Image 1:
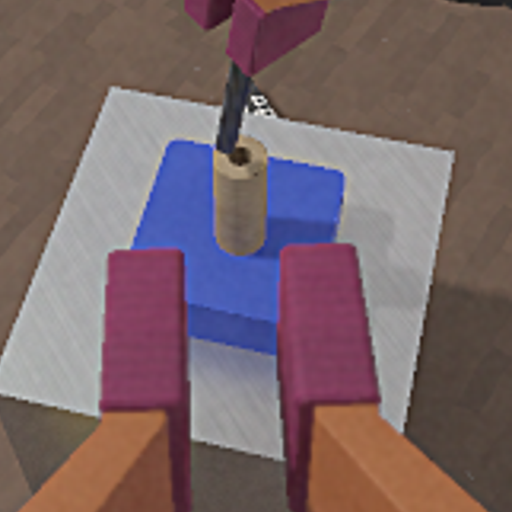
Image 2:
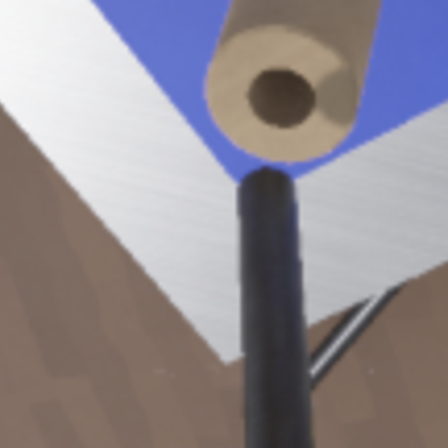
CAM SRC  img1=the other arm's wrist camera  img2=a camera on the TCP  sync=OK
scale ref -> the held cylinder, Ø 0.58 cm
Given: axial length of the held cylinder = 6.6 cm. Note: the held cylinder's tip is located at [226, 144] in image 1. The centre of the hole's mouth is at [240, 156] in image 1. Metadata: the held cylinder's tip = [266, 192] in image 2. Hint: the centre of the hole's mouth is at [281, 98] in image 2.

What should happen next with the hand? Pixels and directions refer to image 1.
Tilt the held cylinder's tail end 7° left and 8° away from the camera, pivoting on its leading end. Move the held cylinder 3.8 mm right and 3.1 mm away from the camera. Then slide it straight in.
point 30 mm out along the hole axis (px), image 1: [239, 82]
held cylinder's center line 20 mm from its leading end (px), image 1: [234, 104]
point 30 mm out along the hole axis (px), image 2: [230, 284]
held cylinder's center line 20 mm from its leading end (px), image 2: [273, 322]
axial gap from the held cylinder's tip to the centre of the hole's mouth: 8.9 mm
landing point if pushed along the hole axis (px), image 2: [280, 141]
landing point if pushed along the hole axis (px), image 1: [226, 165]
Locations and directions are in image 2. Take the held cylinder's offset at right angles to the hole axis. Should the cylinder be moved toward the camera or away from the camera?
toward the camera
